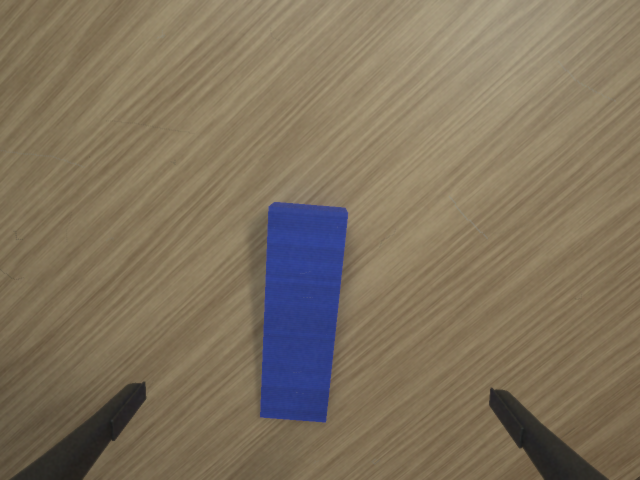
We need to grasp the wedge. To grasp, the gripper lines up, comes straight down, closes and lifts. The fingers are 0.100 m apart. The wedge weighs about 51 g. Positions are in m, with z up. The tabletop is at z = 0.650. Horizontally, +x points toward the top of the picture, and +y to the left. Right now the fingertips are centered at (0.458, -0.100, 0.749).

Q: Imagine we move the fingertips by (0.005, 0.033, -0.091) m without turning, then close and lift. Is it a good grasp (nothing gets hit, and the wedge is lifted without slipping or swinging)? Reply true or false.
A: true
